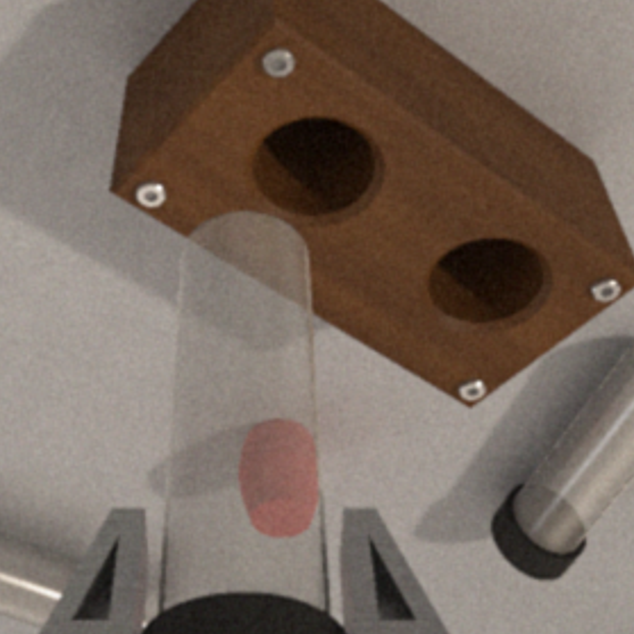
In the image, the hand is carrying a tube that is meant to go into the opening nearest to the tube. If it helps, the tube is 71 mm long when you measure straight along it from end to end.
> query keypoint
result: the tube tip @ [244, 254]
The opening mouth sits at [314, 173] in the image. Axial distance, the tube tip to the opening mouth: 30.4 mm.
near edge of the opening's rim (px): [313, 122]
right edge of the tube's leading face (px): [301, 252]
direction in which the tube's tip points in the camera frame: [0.00, -0.58, 0.81]
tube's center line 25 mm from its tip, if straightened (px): [245, 382]
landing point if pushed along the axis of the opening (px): [244, 136]
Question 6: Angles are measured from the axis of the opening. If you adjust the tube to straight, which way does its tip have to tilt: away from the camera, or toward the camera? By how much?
Away from the camera, 2 degrees
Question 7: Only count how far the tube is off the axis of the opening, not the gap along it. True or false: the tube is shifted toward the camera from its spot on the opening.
True
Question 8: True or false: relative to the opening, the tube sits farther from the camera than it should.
False
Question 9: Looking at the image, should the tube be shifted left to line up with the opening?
No
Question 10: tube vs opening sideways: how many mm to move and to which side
11.8 mm, right
